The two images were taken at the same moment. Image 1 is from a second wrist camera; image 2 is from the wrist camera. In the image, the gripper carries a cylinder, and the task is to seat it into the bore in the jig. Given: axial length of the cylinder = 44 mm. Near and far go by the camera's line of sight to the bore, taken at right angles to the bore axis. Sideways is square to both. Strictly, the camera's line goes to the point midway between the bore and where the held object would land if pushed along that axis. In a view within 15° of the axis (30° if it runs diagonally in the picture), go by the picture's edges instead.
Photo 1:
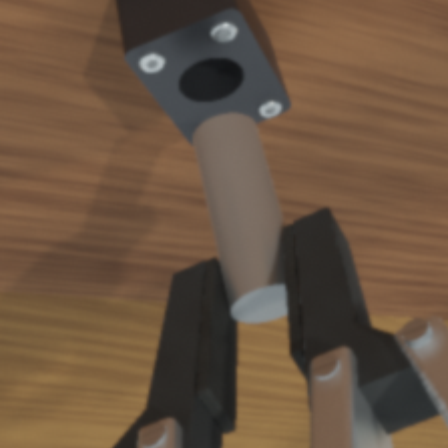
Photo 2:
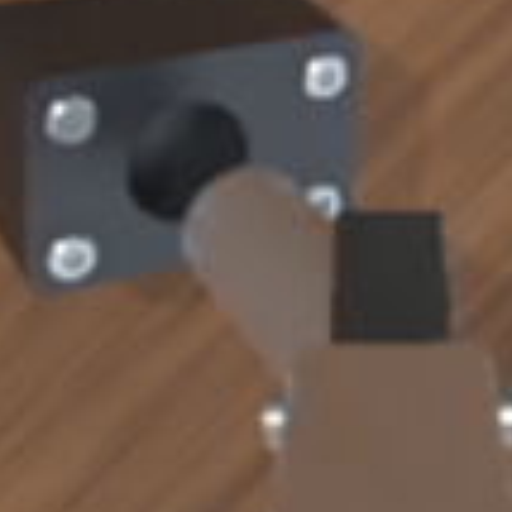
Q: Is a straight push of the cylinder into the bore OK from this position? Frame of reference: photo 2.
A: Yes. It's lined up and straight, so push it straight in.
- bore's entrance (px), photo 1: [211, 80]
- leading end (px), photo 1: [224, 134]
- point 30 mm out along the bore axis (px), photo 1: [236, 178]
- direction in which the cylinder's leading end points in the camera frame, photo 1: [-0.22, -0.70, 0.68]
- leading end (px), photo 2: [242, 226]
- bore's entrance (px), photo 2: [188, 162]
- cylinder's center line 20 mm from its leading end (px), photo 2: [318, 310]
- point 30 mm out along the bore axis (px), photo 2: [290, 277]
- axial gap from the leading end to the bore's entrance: 17.3 mm
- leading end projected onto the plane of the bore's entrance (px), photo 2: [187, 162]
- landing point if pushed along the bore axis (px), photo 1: [211, 80]
